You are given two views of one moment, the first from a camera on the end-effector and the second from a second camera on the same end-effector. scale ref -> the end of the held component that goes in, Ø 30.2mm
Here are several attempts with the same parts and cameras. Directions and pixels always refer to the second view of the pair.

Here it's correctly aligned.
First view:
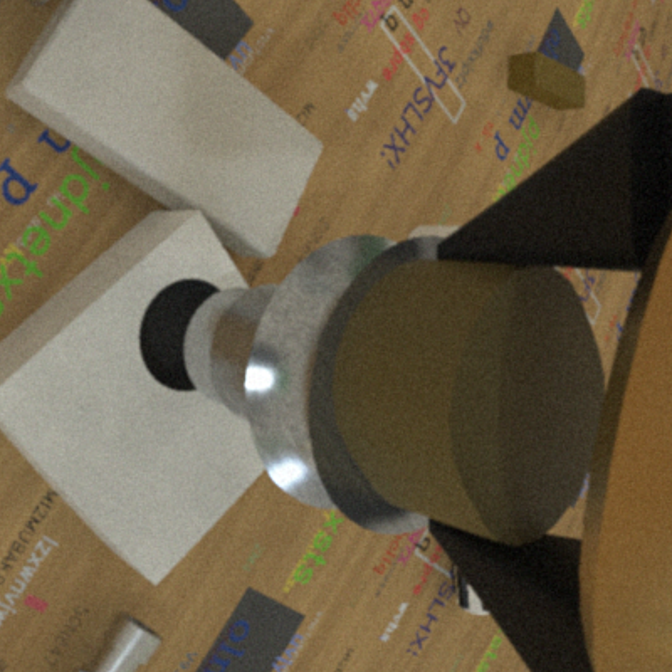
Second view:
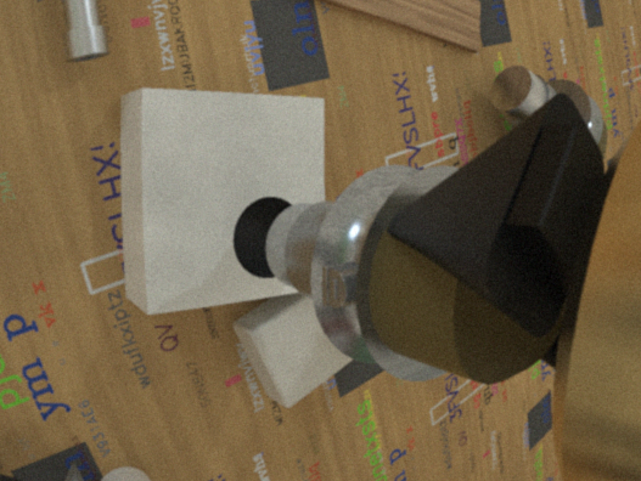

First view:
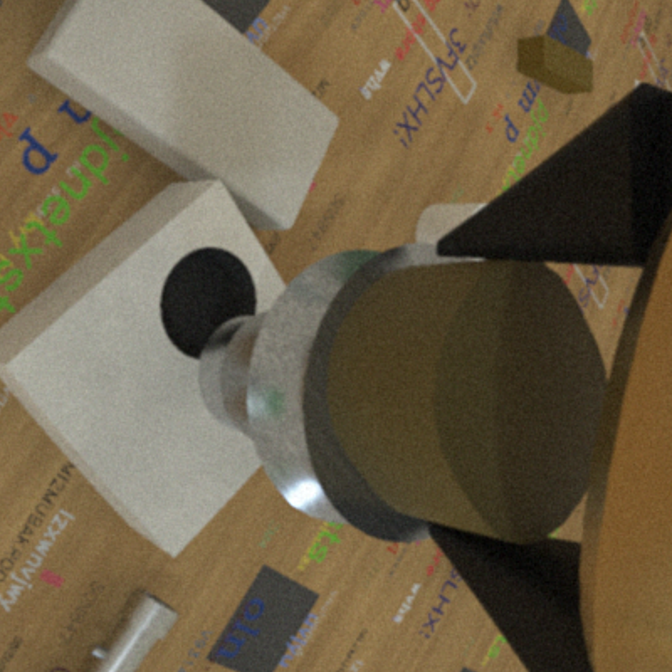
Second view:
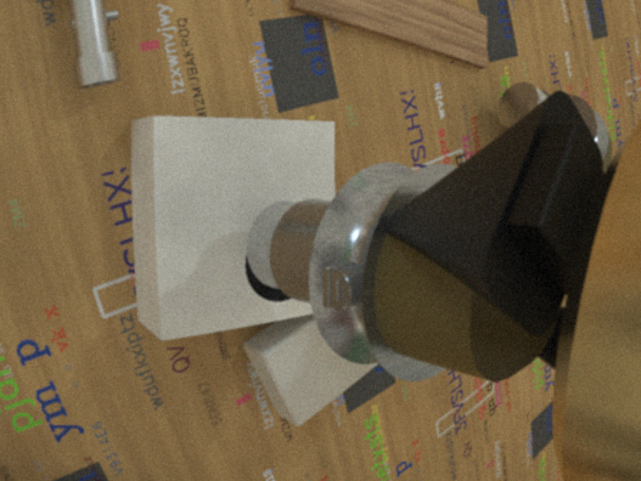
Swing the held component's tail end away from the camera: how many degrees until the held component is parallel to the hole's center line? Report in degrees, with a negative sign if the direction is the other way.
-6.4
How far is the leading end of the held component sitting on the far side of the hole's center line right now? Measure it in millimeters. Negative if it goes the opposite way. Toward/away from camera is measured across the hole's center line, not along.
-15
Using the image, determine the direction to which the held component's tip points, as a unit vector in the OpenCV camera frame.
[-0.69, -0.01, 0.72]

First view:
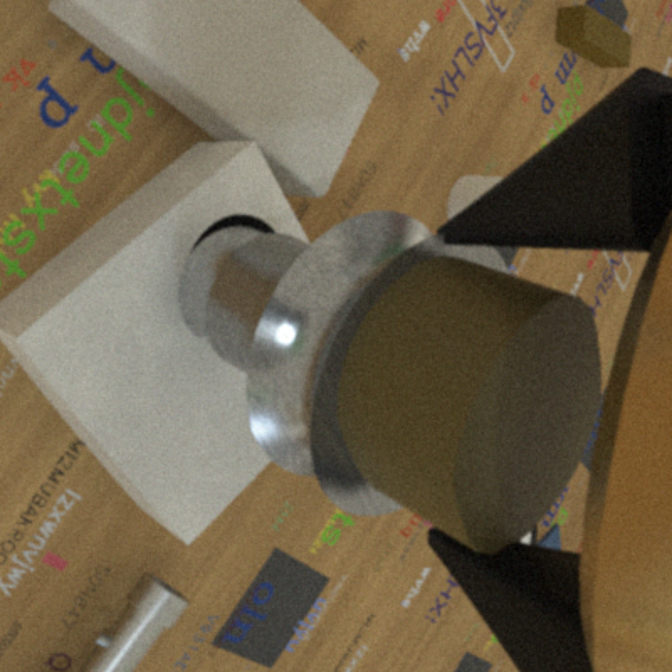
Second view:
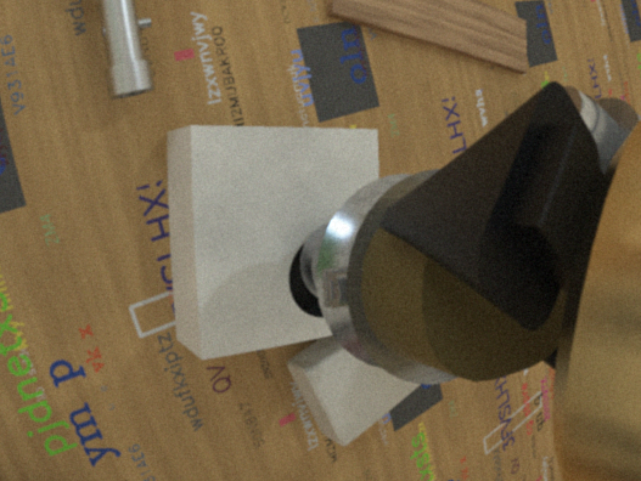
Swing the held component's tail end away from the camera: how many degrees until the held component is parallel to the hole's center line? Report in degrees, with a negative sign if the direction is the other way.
+8.9
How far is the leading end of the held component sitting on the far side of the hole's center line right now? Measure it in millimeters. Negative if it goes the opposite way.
+1
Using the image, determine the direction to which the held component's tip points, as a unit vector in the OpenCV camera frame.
[-0.43, 0.10, 0.90]
